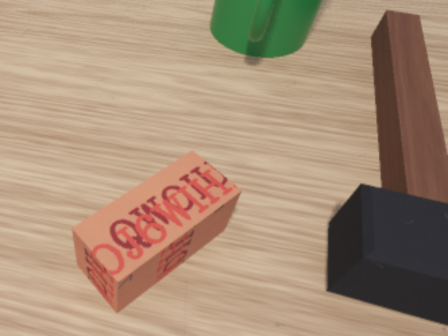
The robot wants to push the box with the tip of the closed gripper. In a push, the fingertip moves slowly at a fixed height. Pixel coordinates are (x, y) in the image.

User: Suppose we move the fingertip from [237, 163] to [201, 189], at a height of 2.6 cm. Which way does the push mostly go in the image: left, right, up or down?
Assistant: left

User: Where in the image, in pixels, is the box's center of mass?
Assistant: [155, 229]

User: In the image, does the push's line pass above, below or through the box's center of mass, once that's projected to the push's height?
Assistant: Through it

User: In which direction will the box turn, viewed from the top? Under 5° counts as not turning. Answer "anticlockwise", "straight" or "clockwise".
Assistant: straight
